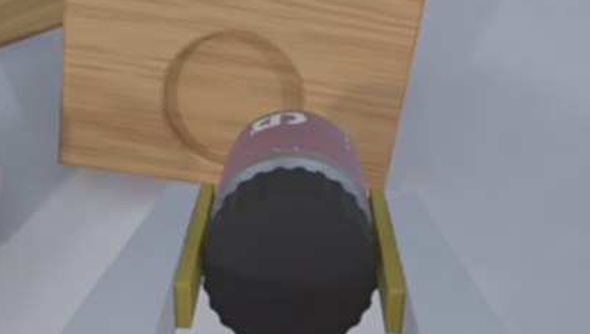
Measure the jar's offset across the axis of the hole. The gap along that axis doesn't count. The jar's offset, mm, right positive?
16.1 mm
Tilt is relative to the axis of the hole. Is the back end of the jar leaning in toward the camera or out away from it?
toward
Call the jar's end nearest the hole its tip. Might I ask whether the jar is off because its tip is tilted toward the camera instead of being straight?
No
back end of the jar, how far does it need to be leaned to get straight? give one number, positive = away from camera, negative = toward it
+4°
